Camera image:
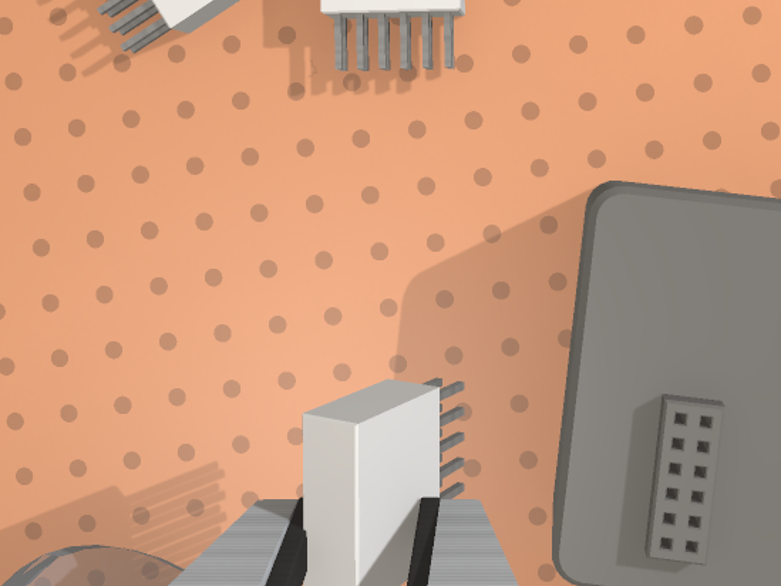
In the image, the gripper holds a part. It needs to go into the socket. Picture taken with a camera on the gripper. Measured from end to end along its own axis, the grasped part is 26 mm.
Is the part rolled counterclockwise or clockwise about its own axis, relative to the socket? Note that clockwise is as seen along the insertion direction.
counterclockwise
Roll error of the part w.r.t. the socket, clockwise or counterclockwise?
counterclockwise
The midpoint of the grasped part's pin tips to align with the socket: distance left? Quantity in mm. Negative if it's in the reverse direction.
-32.3
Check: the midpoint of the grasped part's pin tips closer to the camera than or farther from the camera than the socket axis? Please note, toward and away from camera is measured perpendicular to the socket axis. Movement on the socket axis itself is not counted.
closer
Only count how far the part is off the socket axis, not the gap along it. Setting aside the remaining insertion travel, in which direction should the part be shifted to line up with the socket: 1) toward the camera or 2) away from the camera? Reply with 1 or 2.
2
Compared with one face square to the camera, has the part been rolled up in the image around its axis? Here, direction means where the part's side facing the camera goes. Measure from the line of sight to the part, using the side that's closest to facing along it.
no
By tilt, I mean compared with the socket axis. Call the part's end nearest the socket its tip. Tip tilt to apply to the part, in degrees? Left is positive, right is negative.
+25°
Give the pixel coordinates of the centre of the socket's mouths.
[686, 483]
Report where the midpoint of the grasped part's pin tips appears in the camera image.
[450, 446]
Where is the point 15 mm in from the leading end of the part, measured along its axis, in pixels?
[386, 481]
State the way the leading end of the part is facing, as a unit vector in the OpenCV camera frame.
[0.47, -0.04, 0.88]
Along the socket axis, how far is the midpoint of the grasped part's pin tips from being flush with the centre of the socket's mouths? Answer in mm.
2.7 mm
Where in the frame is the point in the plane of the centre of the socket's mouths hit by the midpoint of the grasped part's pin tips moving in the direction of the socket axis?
[452, 440]
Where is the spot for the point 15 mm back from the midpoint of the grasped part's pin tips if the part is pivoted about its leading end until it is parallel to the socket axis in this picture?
[436, 483]
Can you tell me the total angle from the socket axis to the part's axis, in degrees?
25
